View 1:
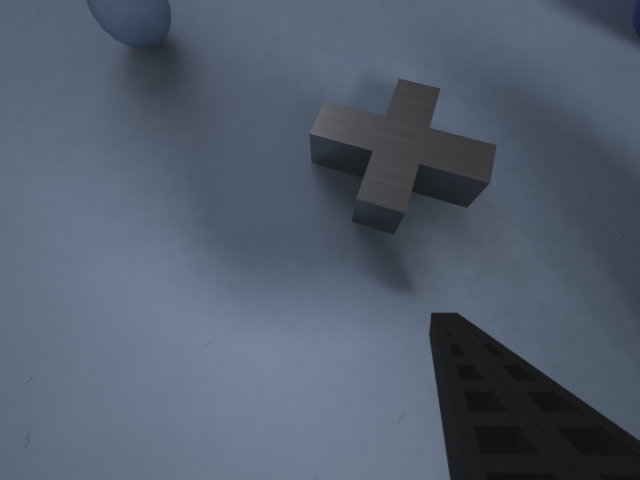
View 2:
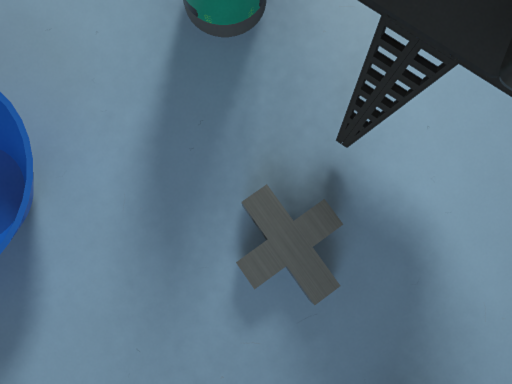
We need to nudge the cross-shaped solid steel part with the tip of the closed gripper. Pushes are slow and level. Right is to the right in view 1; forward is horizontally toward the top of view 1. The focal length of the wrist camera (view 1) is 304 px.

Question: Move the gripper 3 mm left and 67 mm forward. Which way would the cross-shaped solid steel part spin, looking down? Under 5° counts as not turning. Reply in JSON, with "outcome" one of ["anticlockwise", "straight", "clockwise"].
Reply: {"outcome": "straight"}
